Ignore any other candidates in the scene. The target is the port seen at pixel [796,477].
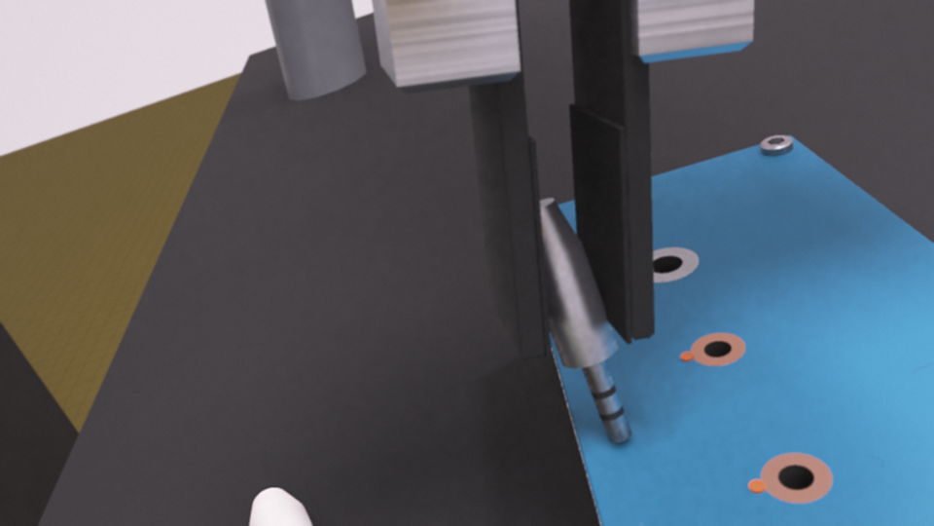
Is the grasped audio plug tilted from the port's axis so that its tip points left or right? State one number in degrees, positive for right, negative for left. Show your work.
Tip at [621, 439]
30 mm back along its center line: [551, 249]
If it were straight, that would be at [574, 264]
The difference has a component of 25.8 px left
At about 7.67 px/mm, that's 25.8 / 7.67 = 3.4 mm
Its back end leans asin(3.4 / 30) = 7° that way, so its tip points right
Answer: 7
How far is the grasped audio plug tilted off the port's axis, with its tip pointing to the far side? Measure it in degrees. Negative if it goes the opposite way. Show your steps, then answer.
If it were straight, the grasped audio plug would be seen about 47° from end-on
It's seen about 61° from end-on
Its back end leans 61 - 47 = 14° to the far side, so its tip points to the near side
Answer: -14
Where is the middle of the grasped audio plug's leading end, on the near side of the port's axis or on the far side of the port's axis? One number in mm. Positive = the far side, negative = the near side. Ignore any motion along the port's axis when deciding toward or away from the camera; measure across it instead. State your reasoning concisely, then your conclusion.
Tip at [621, 439], port at [796, 477]
Gap along the axis ≈ 0.5 mm
Pushed straight in, it lands at [622, 441]
Its miss has a component of 58.2 px to the far side
Scale that way ≈ 5.48 px/mm
Offset = 58.2 / 5.48 = 10.6 mm
Answer: 10.6
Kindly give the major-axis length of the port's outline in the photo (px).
36 px
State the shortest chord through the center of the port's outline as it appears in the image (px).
25 px
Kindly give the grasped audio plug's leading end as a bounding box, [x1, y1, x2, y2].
[613, 434, 629, 444]
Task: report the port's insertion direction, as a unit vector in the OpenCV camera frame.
[0.29, 0.84, 0.46]
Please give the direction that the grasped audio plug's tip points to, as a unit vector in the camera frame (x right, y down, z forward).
[0.36, 0.90, 0.23]
